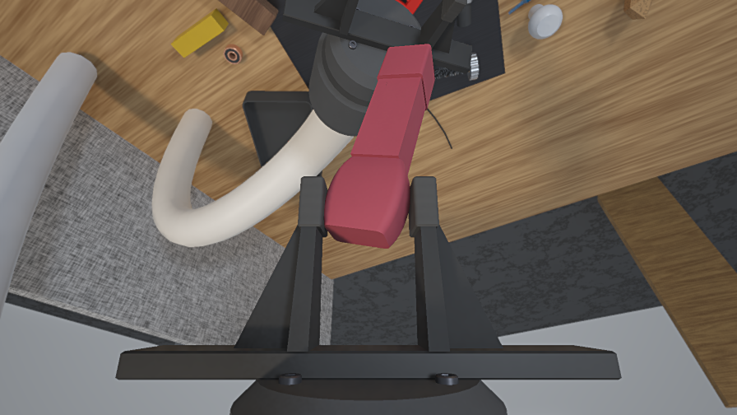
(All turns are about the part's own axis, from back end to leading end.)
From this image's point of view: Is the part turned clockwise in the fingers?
No
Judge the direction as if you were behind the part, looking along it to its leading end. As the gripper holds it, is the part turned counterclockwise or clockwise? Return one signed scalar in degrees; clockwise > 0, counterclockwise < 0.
-16
